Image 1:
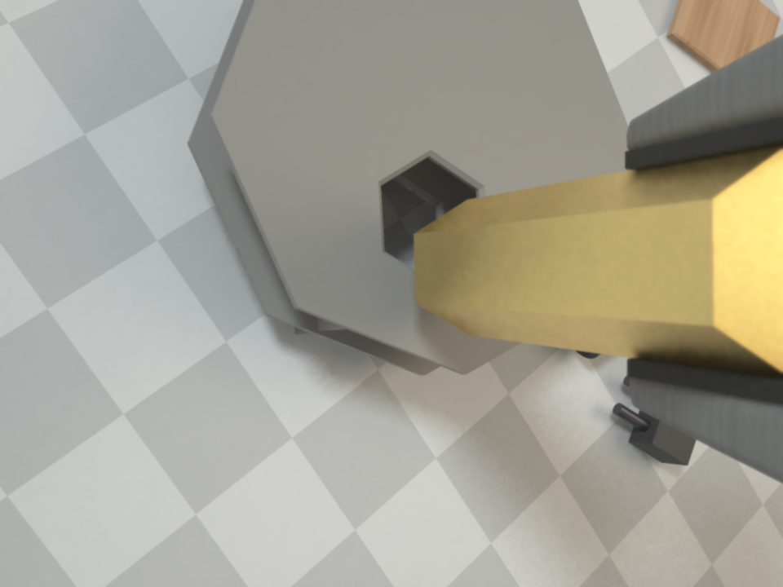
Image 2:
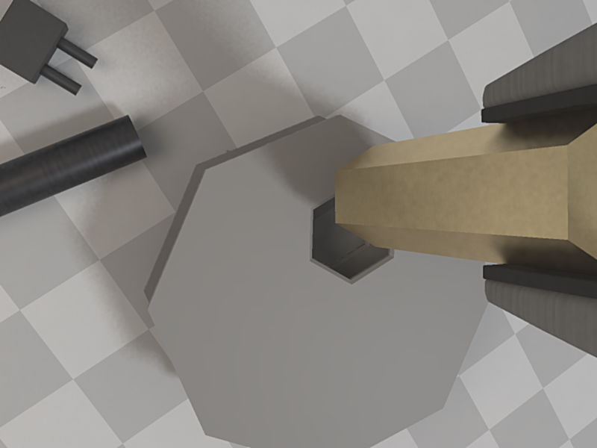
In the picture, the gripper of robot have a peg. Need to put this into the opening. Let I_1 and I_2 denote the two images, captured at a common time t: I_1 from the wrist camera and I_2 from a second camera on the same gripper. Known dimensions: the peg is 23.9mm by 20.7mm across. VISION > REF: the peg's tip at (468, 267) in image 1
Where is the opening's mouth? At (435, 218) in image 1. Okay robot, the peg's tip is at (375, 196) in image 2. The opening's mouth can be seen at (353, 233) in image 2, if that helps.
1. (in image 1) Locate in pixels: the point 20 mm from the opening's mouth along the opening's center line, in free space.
(492, 198)

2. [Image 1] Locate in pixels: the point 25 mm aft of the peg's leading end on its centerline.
(543, 266)

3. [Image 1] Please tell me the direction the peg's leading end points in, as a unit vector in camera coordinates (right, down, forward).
[-0.36, -0.02, 0.93]

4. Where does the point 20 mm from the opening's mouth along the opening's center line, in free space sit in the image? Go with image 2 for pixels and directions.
(385, 247)

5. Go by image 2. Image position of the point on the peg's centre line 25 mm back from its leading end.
(433, 195)

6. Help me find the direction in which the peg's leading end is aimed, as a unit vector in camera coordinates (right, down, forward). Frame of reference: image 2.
[-0.36, -0.02, 0.93]

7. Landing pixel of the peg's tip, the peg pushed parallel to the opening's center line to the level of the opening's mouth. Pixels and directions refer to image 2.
(357, 191)

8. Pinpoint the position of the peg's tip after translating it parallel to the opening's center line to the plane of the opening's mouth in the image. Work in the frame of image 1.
(436, 275)

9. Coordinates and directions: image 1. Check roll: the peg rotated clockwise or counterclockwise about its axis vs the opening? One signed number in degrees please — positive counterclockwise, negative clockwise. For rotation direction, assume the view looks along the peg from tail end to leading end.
0

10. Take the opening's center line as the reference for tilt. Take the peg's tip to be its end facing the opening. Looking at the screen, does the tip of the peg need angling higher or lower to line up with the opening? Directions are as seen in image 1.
Lower

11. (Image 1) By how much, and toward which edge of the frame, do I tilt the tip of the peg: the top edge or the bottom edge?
5° toward the bottom edge

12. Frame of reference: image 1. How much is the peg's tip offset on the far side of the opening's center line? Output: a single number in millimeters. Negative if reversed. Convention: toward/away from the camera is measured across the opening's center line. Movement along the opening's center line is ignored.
-3

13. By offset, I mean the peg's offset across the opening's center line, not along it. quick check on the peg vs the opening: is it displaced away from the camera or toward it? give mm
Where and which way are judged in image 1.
toward the camera, 3 mm

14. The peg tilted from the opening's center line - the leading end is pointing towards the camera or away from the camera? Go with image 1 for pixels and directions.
away

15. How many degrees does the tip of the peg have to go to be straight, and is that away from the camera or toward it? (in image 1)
6°, toward the camera
